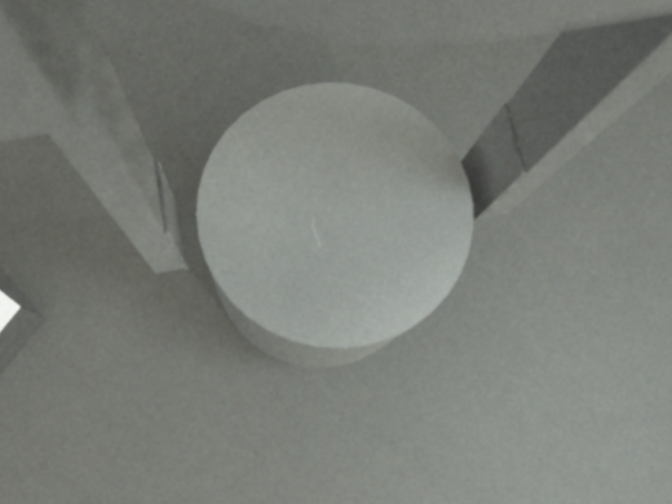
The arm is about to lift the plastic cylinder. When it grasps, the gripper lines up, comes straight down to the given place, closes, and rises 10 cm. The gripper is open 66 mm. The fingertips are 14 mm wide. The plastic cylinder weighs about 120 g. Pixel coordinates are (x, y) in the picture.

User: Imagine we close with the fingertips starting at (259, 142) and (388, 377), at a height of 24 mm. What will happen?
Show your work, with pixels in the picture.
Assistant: Way in: clear.
The fingers overlap it by 28 mm from their tips.
Width at the pads: 56 mm
Once gripped, the pads press on it head-on.
Weight: about 120 g
Center of mass: (324, 240), 2 mm horizontally from the middle of where it's gripped
The pads can hold that.
Answer: It's held firmly, and lifts cleanly.
